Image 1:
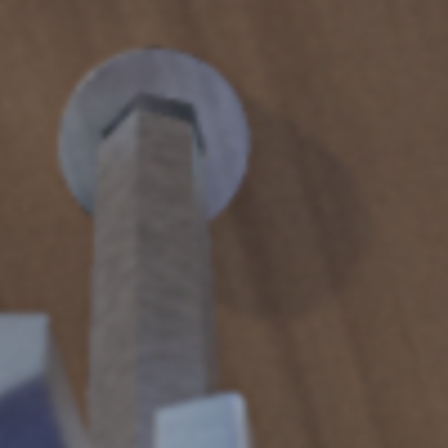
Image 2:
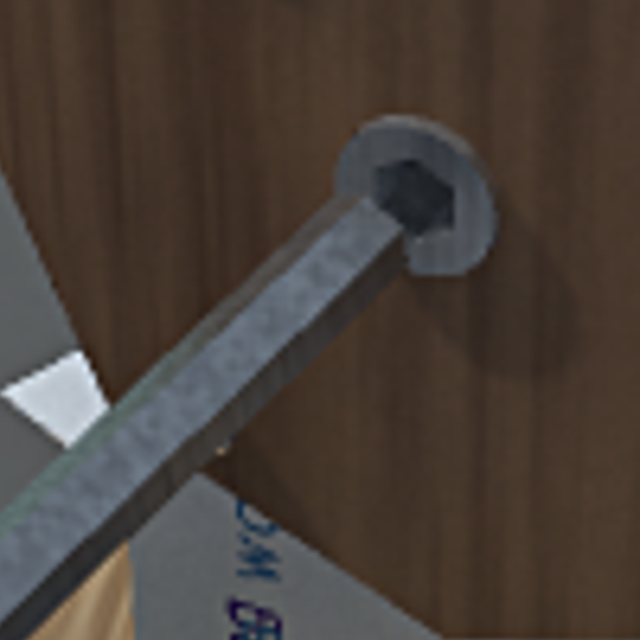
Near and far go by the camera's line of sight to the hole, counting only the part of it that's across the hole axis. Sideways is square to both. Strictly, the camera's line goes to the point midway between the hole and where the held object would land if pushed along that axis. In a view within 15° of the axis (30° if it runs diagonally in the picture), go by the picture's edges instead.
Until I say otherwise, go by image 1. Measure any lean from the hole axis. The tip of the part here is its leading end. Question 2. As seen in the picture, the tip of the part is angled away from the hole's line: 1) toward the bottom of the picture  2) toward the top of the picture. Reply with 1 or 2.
2
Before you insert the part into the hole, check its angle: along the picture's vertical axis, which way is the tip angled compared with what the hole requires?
Up
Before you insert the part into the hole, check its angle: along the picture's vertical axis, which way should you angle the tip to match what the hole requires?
Down
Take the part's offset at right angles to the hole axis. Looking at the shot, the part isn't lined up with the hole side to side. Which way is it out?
Left
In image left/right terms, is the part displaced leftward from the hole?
Yes
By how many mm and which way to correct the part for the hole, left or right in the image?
1 mm right
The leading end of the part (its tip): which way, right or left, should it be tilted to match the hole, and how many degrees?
Left, 9.6°
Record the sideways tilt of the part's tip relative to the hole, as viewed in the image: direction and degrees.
Right, 9.6°
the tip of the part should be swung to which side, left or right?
left
